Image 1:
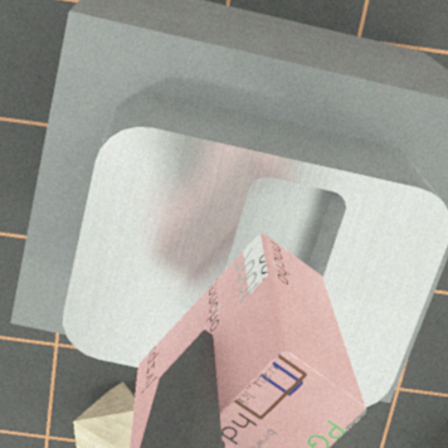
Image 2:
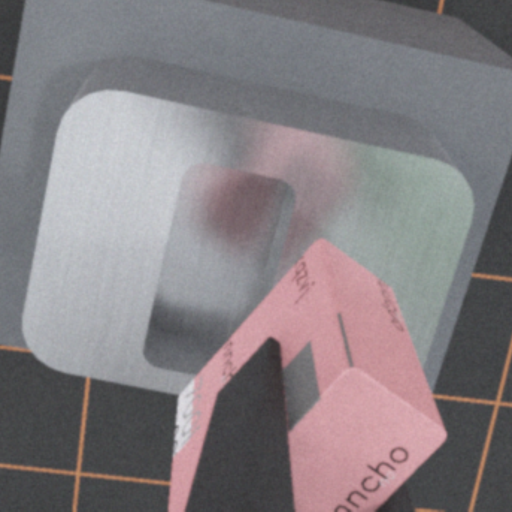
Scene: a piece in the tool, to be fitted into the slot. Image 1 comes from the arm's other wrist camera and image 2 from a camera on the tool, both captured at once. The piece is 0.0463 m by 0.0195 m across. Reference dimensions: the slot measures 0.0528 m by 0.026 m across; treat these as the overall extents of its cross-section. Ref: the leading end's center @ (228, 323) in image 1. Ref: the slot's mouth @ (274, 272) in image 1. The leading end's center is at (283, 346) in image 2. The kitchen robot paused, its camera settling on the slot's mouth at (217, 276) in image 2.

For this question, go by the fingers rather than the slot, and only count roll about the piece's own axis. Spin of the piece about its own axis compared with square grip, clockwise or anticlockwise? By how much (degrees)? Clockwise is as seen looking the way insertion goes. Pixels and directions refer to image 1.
0°
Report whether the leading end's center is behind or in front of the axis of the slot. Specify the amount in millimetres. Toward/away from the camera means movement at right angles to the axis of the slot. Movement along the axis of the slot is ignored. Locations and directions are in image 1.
4 mm in front
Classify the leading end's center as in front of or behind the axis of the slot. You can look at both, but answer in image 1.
In front
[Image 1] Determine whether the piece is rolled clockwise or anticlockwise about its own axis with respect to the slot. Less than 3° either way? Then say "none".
Clockwise
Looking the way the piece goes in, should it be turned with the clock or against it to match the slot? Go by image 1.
Against it
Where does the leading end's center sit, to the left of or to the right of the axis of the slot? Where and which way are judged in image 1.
Left
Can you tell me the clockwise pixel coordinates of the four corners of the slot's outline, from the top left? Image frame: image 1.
(253, 173), (350, 195), (294, 362), (204, 343)
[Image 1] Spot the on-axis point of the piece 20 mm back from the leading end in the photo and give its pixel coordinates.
(233, 382)
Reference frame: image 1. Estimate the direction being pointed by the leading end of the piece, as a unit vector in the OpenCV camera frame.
[0.02, -0.30, 0.95]
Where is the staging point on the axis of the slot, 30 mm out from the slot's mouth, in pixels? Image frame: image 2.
(215, 354)
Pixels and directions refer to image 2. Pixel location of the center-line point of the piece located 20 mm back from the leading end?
(291, 412)
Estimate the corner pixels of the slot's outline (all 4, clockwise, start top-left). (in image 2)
(186, 159), (300, 183), (246, 385), (139, 364)
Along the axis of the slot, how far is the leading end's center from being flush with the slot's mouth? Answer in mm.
25 mm
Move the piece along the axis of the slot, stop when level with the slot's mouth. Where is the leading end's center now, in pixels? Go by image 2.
(276, 282)
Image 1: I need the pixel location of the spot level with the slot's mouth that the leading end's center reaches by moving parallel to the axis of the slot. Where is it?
(224, 266)
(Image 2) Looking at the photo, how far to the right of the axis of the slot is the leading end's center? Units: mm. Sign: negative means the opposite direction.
+14
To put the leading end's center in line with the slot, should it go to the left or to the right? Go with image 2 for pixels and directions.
Left
